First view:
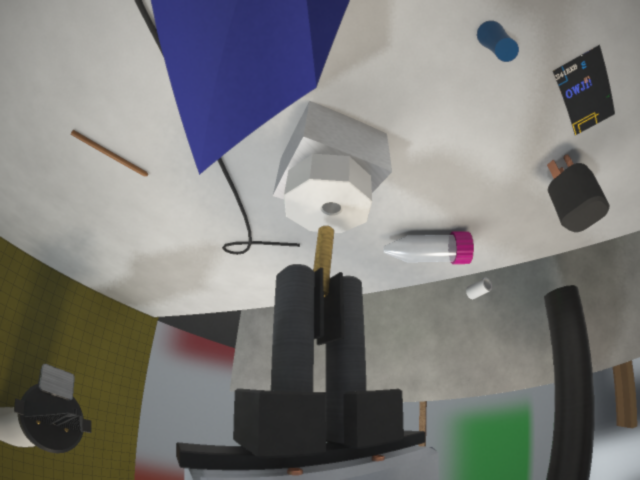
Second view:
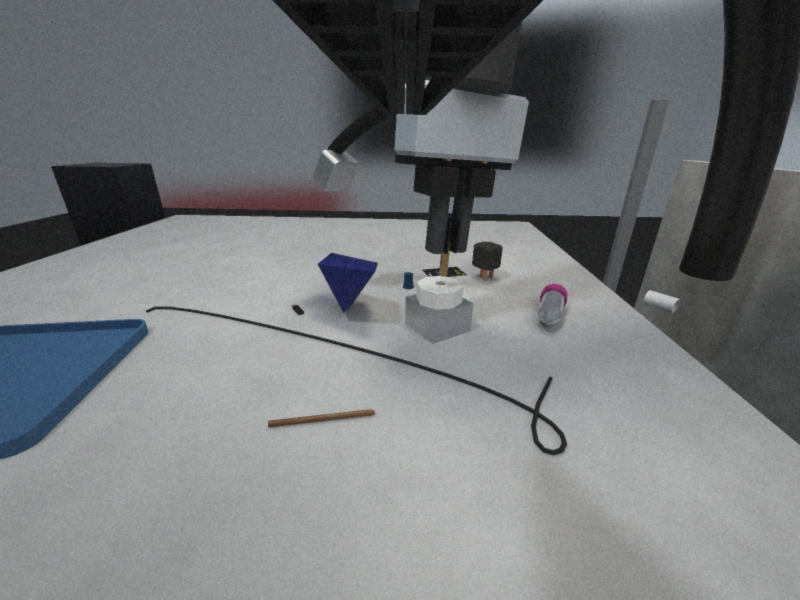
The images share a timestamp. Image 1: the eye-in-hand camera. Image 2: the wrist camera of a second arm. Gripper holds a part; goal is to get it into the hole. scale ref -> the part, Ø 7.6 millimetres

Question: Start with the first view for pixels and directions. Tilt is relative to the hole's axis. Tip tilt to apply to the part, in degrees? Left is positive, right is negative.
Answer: +3°
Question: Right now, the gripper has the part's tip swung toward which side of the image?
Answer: Right
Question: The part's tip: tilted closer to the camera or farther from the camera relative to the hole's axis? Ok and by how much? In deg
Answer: 4° closer
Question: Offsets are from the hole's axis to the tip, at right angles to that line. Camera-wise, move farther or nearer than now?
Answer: Nearer
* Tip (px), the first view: (326, 228)
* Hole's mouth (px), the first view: (331, 209)
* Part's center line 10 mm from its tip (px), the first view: (324, 247)
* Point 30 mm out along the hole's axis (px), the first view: (328, 265)
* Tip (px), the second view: (442, 275)
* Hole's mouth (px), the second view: (440, 283)
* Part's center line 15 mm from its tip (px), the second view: (444, 260)
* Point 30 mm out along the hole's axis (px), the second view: (442, 252)
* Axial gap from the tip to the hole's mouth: 9 mm
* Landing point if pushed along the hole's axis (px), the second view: (442, 284)
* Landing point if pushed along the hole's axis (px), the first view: (327, 212)
